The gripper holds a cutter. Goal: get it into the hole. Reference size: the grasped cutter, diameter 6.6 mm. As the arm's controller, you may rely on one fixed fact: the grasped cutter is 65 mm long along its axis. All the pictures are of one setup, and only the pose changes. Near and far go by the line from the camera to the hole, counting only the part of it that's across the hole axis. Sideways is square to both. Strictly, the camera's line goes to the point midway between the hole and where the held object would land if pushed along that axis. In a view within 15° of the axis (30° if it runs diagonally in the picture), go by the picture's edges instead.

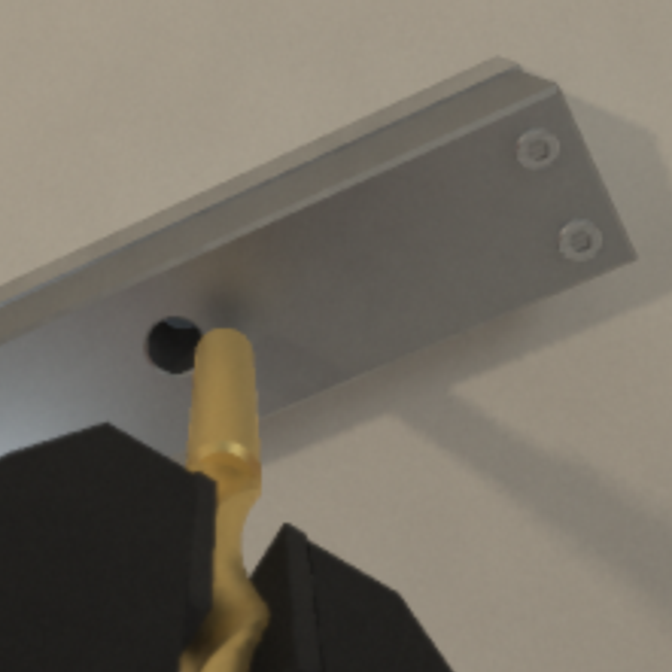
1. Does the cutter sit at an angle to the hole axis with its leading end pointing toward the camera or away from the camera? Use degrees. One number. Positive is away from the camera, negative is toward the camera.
-0.2
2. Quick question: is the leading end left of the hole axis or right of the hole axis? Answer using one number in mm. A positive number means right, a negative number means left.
5.8
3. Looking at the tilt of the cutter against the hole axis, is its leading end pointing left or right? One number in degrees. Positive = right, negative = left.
-0.6

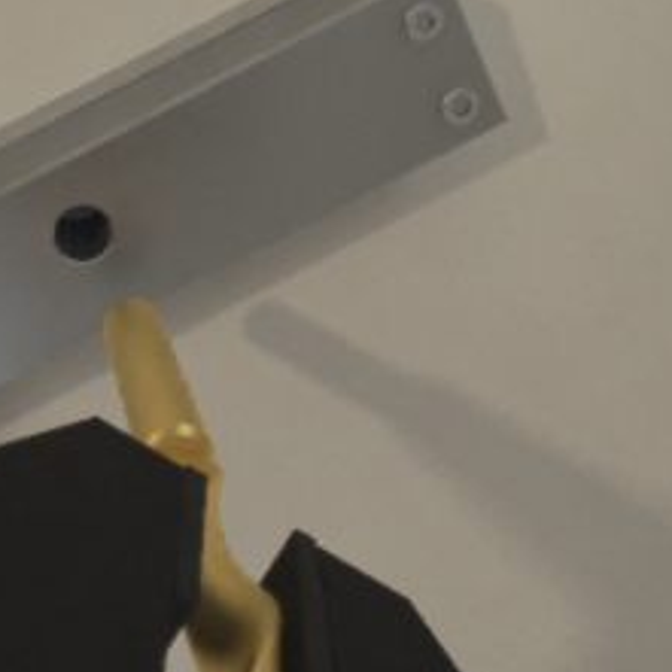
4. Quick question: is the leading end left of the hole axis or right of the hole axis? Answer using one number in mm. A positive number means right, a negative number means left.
3.2
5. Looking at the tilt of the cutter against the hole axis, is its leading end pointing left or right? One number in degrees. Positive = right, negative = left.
-2.1

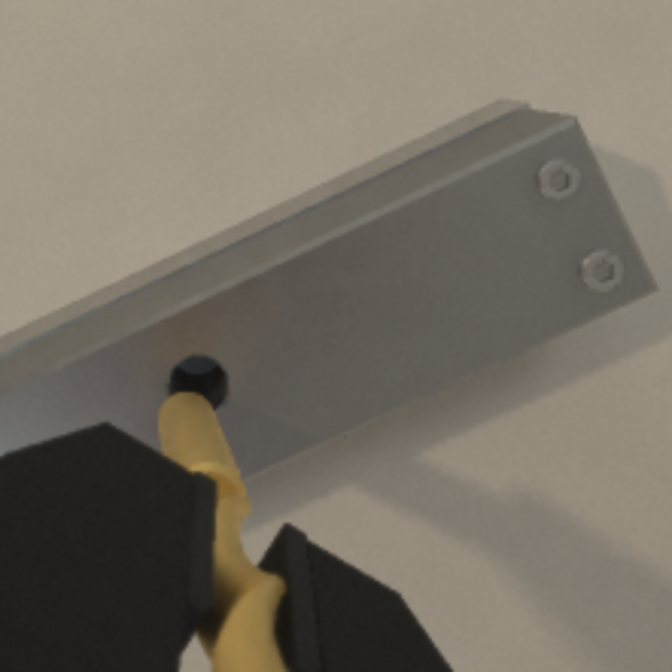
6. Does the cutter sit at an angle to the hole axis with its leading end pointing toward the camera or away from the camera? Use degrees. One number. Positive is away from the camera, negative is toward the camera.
6.0
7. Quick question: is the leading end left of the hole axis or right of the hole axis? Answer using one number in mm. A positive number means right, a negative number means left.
-1.5
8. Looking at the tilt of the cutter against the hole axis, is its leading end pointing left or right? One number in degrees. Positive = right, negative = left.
-4.1

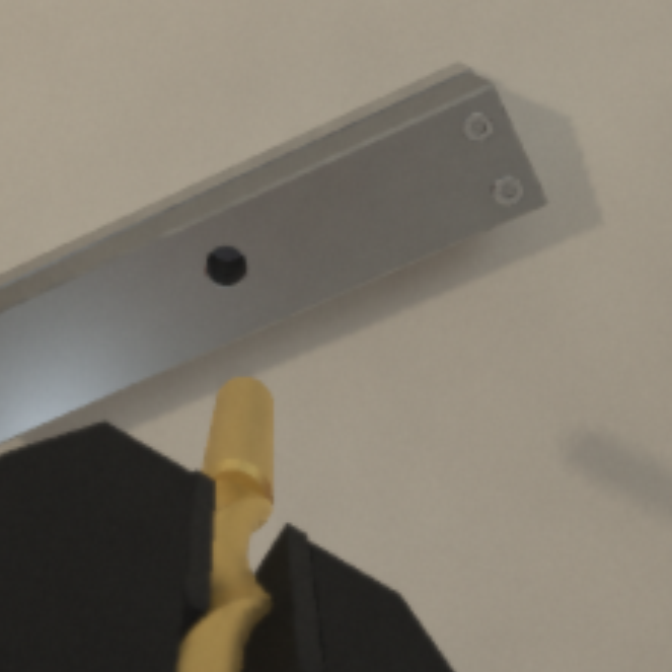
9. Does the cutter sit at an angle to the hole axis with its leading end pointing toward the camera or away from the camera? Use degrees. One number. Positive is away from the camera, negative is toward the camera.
7.6
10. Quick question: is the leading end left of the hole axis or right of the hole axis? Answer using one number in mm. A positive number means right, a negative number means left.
3.0
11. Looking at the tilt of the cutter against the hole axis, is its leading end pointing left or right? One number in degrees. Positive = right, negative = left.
2.1

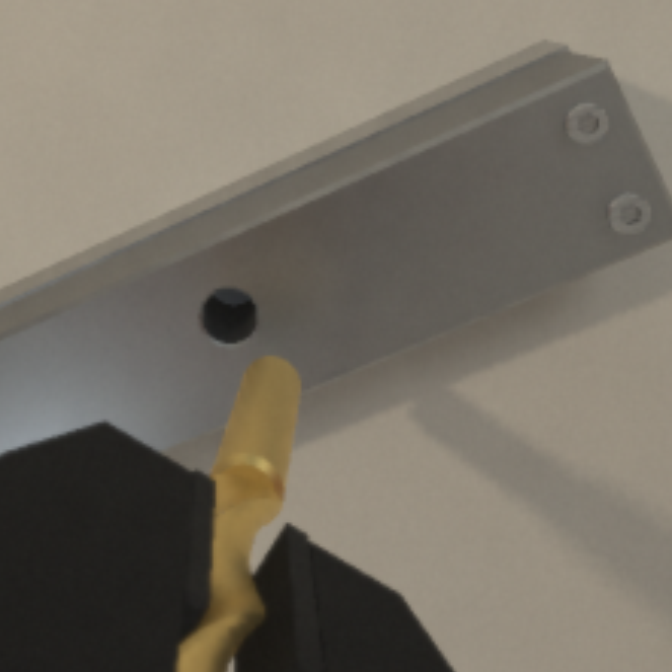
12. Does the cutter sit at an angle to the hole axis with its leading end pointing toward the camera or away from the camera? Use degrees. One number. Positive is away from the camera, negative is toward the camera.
2.7
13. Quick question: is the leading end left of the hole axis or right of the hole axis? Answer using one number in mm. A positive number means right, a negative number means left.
5.4
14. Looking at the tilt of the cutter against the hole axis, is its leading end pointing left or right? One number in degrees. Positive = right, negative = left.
4.8

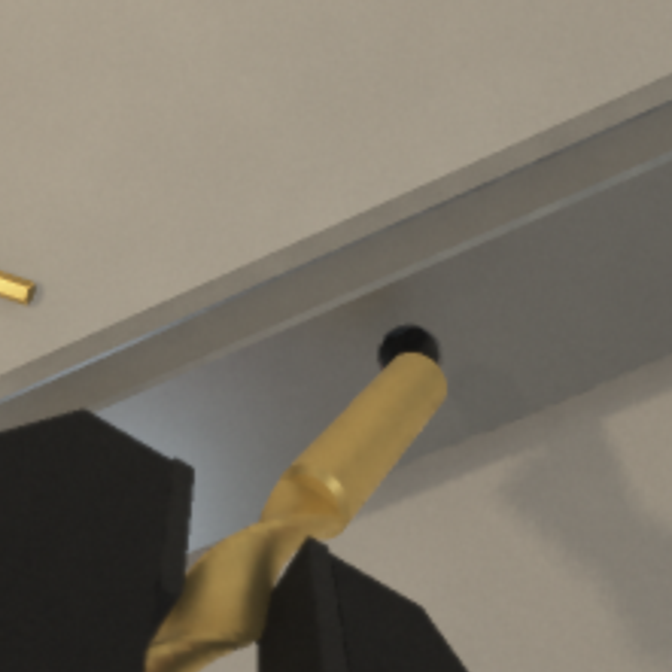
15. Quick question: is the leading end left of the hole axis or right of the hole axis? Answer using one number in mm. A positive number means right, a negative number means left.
-0.3
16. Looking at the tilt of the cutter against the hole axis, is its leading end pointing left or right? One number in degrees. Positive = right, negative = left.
25.3

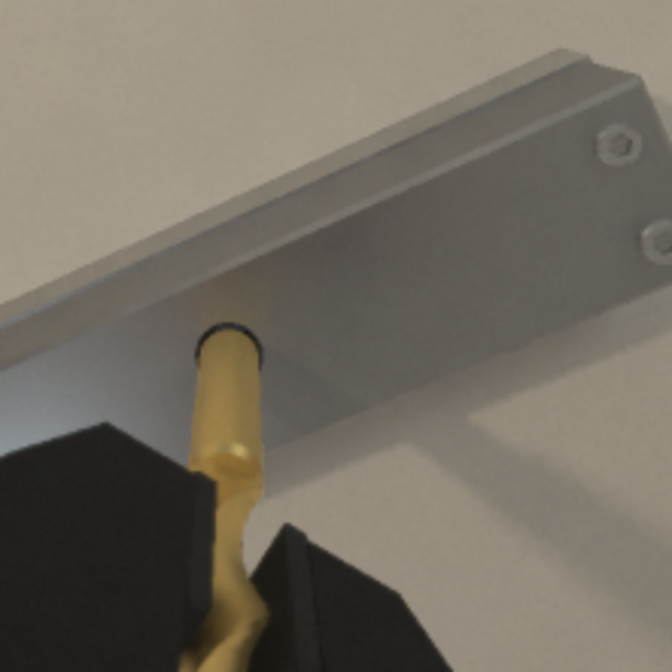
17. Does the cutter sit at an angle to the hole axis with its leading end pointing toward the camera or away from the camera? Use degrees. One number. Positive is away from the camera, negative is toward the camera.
0.0
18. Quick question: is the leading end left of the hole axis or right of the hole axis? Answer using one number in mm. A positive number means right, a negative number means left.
0.0
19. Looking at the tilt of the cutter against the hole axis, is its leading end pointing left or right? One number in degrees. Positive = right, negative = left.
0.0

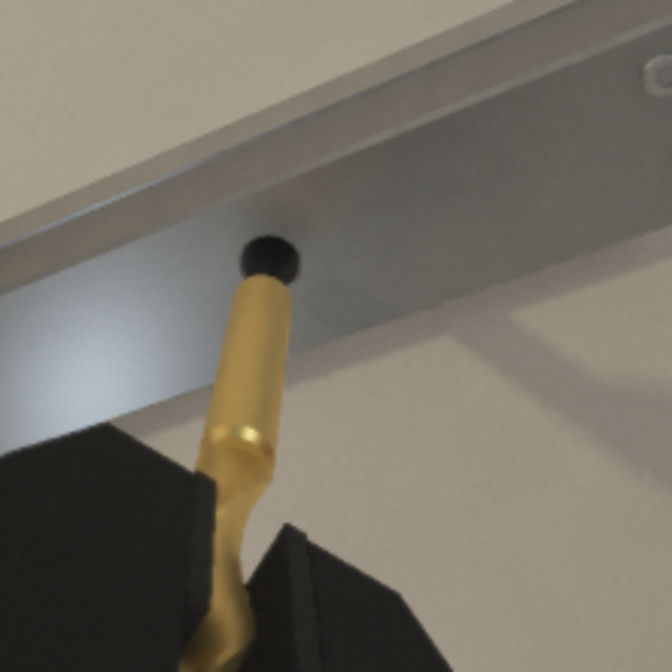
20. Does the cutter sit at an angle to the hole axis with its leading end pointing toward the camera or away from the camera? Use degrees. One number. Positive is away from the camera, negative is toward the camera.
0.1
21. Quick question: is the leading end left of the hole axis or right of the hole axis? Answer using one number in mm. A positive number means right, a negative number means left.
-0.1
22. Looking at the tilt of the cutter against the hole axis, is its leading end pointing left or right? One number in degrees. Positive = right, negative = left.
-0.2
